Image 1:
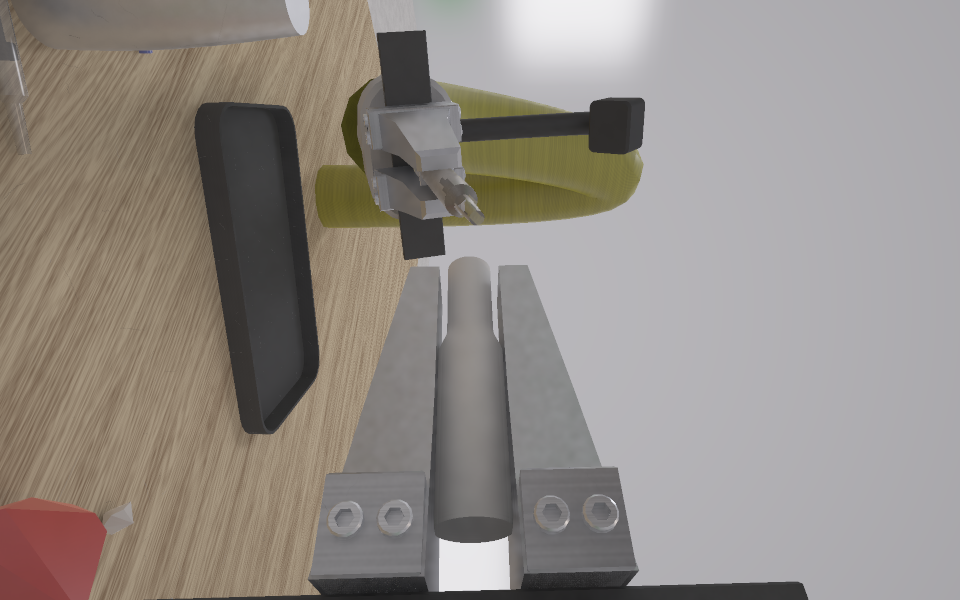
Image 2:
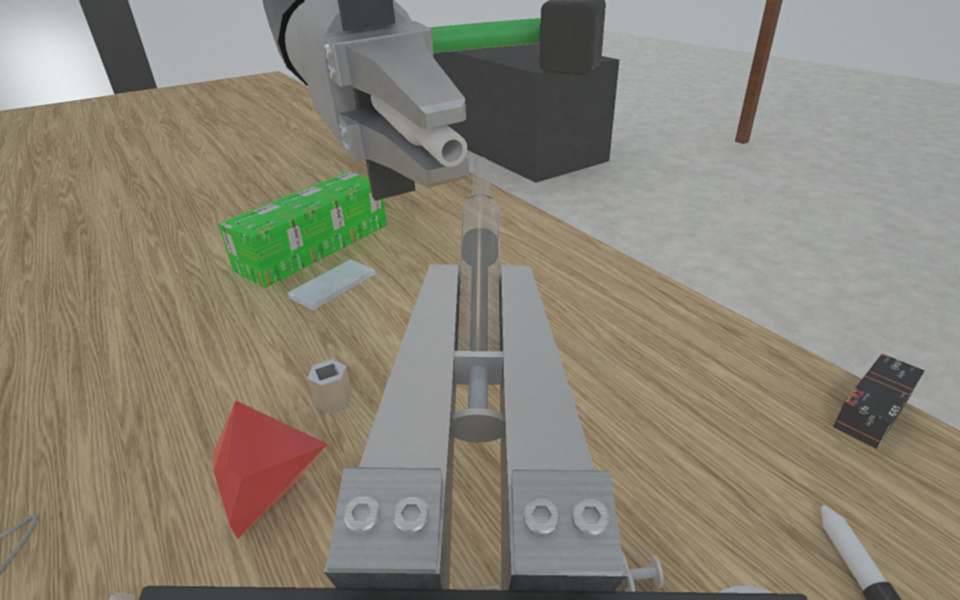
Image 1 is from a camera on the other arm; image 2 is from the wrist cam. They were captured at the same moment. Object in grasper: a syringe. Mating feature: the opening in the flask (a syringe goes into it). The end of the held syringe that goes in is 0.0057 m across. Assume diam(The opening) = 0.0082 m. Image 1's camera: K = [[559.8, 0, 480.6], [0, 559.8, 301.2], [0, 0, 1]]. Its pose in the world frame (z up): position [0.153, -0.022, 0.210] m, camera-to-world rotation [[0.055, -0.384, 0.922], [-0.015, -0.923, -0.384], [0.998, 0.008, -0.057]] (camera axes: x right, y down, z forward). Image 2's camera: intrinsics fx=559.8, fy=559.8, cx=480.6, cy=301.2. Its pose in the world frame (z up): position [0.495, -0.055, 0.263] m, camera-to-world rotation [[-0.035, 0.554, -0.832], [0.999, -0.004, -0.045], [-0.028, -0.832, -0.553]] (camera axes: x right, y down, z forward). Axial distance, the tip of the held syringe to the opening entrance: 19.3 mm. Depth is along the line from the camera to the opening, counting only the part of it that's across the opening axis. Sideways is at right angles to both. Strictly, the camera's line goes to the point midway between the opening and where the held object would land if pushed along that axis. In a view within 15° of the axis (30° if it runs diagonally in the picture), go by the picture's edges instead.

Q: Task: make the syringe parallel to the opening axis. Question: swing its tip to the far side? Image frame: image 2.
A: no

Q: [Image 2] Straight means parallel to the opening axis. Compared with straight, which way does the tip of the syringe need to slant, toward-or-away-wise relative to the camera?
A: Toward the camera

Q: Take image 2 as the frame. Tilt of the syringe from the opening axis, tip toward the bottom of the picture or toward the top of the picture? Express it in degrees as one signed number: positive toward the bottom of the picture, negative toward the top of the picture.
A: -28

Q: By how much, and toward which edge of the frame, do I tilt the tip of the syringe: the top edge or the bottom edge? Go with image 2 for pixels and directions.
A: 28° toward the bottom edge
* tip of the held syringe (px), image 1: (476, 218)
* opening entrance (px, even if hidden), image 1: (469, 271)
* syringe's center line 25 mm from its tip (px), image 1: (459, 199)
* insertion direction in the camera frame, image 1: [0.03, 0.77, -0.64]
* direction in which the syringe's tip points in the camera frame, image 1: [0.24, 0.38, -0.89]
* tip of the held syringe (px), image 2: (481, 162)
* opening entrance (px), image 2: (452, 150)
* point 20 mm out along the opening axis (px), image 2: (476, 172)
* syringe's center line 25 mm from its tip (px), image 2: (480, 213)
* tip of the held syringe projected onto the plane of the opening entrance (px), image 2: (457, 142)
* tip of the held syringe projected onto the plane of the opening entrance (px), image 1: (478, 265)

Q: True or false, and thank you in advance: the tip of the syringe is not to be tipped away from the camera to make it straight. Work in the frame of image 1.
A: False

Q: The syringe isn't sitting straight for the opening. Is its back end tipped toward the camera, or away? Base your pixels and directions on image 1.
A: Away
